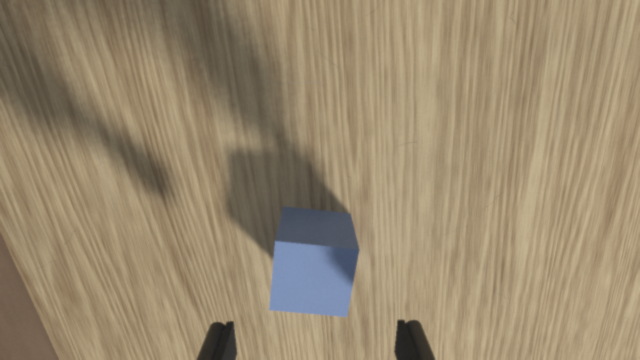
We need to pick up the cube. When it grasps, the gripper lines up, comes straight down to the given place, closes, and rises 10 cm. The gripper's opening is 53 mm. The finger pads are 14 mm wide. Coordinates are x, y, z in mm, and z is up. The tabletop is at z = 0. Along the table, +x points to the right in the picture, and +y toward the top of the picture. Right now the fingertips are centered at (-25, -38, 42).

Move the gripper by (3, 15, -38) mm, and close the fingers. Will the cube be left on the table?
No.
